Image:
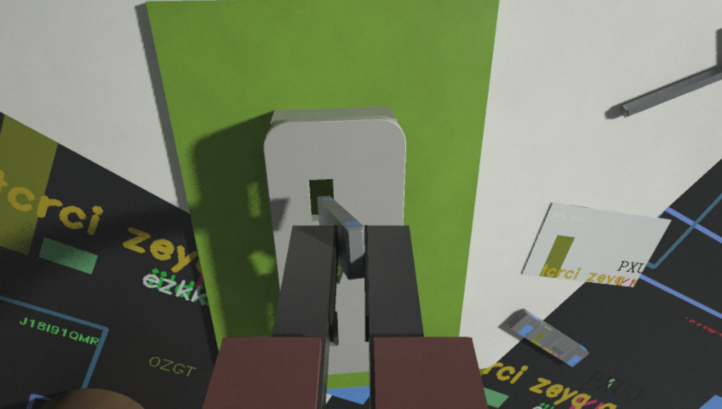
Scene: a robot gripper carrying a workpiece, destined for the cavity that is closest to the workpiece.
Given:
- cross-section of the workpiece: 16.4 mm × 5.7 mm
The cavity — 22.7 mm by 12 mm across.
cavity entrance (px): (321, 200)
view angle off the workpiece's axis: 12 degrees
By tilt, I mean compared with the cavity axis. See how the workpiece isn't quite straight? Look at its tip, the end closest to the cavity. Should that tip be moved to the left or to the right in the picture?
Right
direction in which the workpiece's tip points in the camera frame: [-0.22, -0.15, 0.97]
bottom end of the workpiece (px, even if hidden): (324, 213)
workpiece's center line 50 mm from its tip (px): (343, 237)
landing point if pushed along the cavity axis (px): (323, 198)
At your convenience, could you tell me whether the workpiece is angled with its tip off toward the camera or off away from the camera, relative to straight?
Away
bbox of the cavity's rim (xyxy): [308, 178, 334, 221]
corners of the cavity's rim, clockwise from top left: (308, 179), (333, 178), (334, 220), (311, 221)
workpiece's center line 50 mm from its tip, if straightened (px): (326, 278)
